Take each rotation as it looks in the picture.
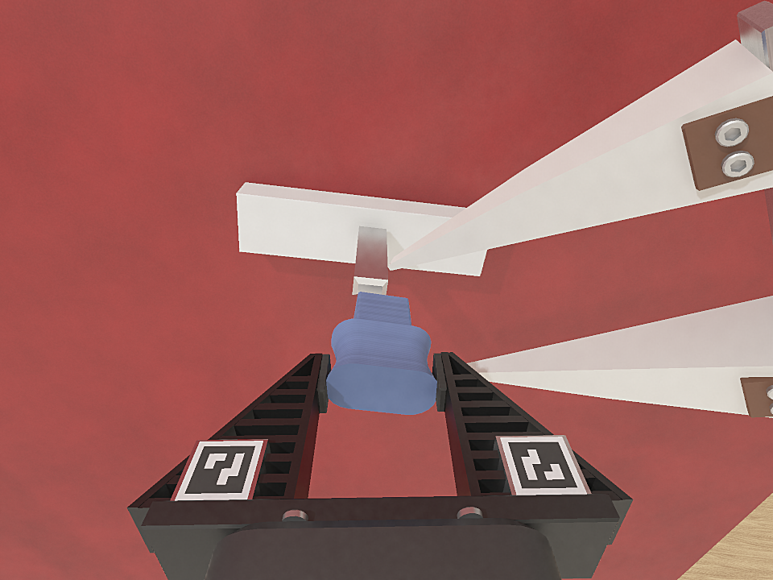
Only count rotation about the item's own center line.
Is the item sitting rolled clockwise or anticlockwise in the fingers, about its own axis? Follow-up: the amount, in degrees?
clockwise, 10°
